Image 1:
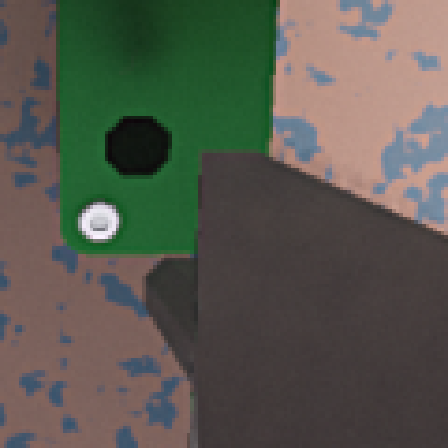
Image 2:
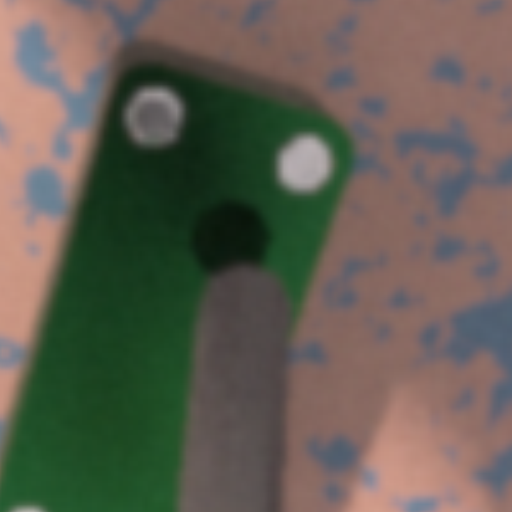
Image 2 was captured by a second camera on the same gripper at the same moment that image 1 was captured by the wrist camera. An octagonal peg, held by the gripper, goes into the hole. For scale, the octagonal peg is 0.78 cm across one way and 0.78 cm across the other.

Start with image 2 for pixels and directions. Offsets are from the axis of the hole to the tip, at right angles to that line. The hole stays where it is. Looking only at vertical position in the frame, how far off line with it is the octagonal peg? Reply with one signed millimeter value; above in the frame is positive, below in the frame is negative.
+2 mm
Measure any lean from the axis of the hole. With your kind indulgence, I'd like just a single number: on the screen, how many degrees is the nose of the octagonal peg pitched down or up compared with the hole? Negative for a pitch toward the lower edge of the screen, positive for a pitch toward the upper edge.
+19°
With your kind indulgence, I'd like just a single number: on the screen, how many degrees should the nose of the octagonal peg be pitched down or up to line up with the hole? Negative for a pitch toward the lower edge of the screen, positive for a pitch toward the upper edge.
-19°
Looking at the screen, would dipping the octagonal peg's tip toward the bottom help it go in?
Yes
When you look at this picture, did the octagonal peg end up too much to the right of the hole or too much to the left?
left
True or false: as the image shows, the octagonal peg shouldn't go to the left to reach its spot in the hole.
True
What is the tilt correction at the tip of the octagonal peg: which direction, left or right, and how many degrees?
Left, 5°
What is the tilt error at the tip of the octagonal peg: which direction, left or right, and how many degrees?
Right, 5°
